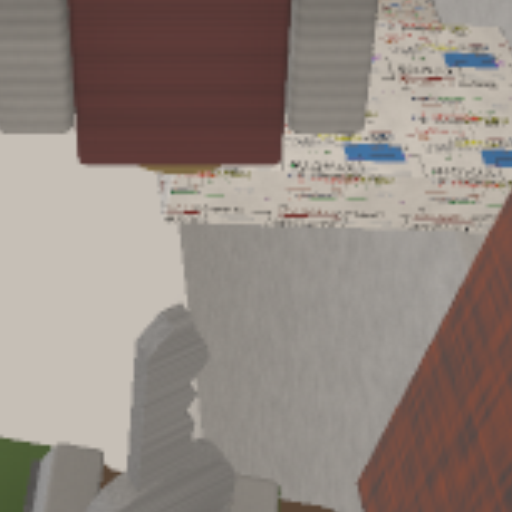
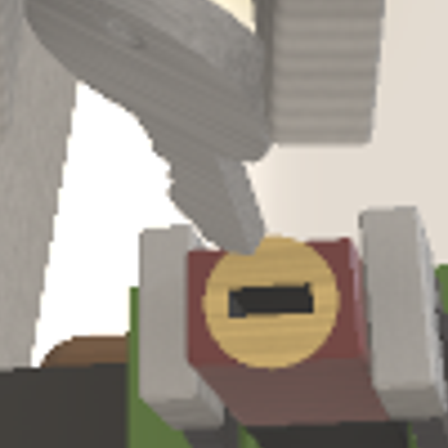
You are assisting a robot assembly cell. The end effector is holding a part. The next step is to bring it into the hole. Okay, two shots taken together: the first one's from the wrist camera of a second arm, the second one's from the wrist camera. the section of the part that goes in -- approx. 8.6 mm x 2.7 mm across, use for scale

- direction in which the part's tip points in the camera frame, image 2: [0.22, 0.53, 0.82]
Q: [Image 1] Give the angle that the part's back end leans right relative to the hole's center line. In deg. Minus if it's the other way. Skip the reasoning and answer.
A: -4
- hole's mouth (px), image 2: [270, 300]
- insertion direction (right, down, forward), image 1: [-0.02, -0.84, -0.54]
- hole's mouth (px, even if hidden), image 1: [179, 123]
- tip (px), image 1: [177, 315]
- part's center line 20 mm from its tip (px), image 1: [166, 429]
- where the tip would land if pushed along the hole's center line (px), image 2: [273, 313]
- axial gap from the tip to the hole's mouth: 26 mm
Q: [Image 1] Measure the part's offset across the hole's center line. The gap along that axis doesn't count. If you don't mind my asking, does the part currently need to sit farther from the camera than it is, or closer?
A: farther
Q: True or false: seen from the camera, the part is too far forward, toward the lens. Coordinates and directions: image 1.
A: True
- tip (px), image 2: [223, 233]
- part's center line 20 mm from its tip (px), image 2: [189, 148]
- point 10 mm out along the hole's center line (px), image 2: [252, 271]
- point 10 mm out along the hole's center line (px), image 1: [179, 200]
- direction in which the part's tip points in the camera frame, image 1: [0.05, -0.83, -0.56]
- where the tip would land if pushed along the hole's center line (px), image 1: [177, 132]
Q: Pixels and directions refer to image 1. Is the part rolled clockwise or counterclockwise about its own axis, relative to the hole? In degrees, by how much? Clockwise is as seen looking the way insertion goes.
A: 32° clockwise
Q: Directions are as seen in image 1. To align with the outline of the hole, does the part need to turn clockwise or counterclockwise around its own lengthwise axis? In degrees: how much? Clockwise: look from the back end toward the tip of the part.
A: 32° counterclockwise
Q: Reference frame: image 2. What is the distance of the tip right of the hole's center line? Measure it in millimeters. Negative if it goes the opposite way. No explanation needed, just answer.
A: 0
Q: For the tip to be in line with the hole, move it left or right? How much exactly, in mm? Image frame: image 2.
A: 0 mm
